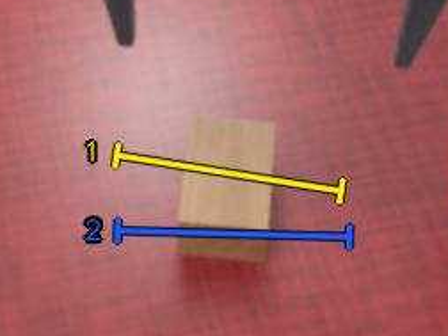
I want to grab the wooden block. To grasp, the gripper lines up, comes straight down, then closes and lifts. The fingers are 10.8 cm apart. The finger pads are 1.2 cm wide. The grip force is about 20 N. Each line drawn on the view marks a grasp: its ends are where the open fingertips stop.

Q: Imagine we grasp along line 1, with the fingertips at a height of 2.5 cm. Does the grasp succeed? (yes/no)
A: yes
